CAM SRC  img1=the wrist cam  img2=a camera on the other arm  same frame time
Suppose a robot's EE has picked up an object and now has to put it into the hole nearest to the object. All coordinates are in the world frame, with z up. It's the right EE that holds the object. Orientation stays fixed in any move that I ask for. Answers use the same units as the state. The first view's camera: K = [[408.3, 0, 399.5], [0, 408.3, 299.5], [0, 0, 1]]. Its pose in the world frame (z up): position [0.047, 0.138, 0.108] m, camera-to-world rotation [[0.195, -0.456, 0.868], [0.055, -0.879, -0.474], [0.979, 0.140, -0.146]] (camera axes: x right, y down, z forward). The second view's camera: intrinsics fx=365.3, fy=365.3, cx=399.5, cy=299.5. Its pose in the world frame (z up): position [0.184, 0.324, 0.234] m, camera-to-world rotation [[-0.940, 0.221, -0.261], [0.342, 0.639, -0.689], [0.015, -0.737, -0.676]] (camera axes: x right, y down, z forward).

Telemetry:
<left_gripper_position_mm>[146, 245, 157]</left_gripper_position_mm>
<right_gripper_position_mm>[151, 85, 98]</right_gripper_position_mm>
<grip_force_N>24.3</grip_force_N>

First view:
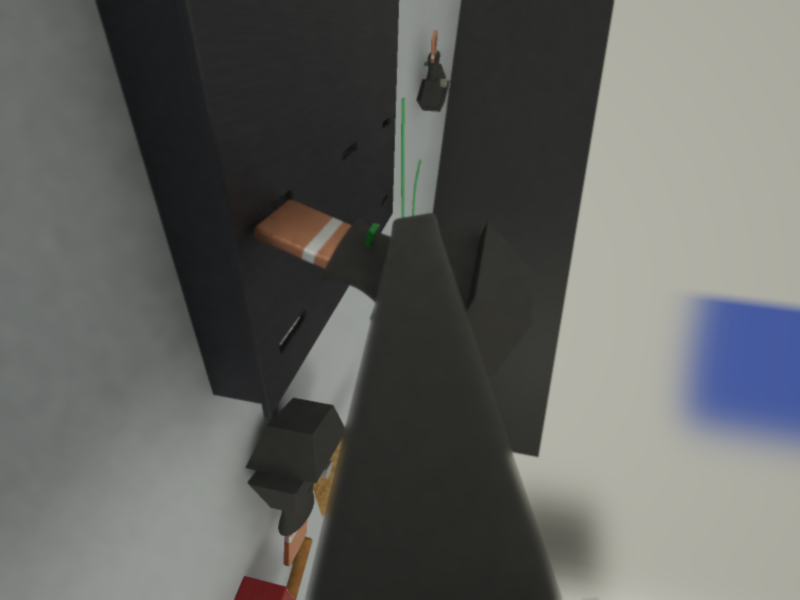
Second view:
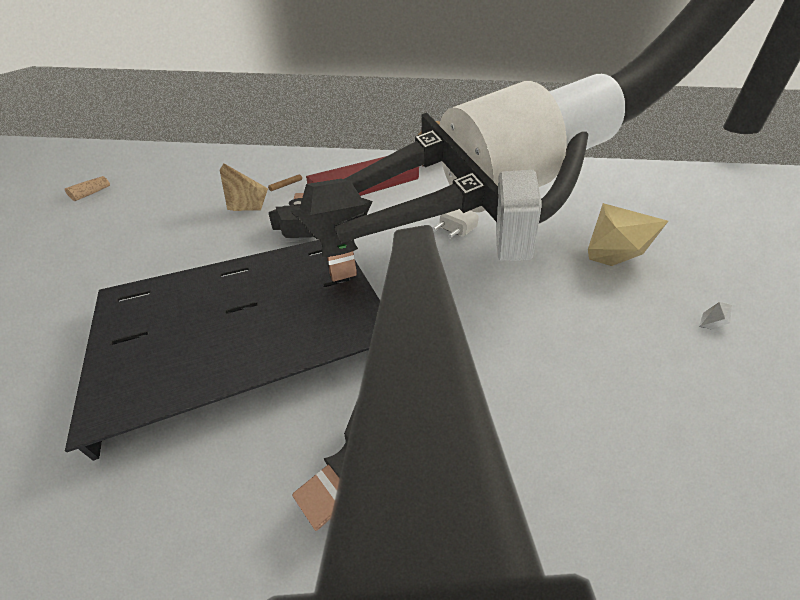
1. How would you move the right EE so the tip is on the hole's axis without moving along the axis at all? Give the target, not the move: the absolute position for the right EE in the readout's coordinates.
[157, 86, 98]
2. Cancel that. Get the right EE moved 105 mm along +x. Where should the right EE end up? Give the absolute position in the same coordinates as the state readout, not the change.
[256, 85, 98]
